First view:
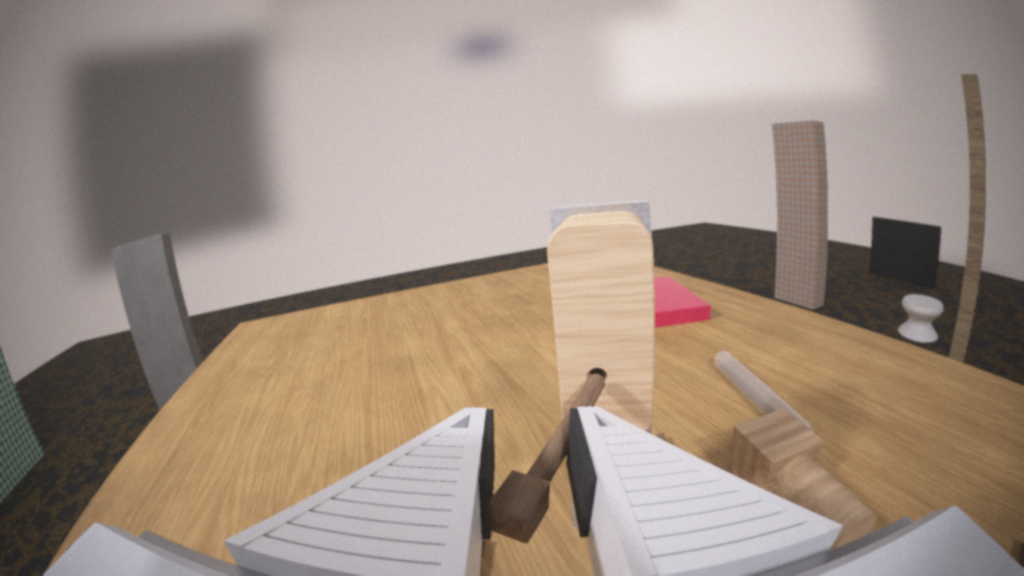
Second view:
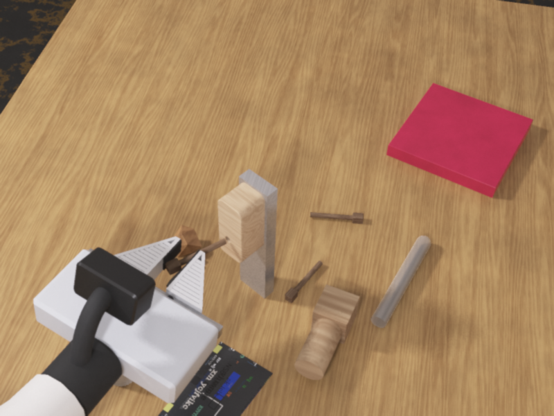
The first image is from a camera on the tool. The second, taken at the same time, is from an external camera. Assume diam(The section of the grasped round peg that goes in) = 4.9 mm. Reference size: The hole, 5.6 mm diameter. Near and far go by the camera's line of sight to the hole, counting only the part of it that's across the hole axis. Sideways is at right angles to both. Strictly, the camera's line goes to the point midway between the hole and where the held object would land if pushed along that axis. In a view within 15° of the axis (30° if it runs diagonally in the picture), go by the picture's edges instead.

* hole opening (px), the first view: [597, 377]
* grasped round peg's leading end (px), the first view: [596, 382]
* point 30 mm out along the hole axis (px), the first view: [590, 443]
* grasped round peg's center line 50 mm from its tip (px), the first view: [511, 518]
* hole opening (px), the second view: [227, 239]
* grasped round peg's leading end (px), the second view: [225, 241]
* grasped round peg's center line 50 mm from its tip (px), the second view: [169, 268]
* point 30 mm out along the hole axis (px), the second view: [200, 260]
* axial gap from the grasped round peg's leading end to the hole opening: 3.1 mm
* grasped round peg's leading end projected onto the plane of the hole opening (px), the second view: [227, 239]
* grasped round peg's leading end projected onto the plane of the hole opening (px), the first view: [597, 376]

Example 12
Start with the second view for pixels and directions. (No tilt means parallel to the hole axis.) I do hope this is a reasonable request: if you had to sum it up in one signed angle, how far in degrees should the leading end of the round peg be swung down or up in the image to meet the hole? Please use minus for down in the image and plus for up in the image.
+11.2°

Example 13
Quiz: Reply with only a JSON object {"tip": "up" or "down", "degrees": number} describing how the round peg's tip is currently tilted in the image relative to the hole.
{"tip": "down", "degrees": 11.2}

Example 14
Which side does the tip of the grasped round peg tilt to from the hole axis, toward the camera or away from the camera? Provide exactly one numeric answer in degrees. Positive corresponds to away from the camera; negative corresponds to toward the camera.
-8.9

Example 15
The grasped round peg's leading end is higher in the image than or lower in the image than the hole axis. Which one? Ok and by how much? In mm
higher, 0.1 mm

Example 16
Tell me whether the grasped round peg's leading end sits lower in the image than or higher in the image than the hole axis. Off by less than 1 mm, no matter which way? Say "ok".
ok
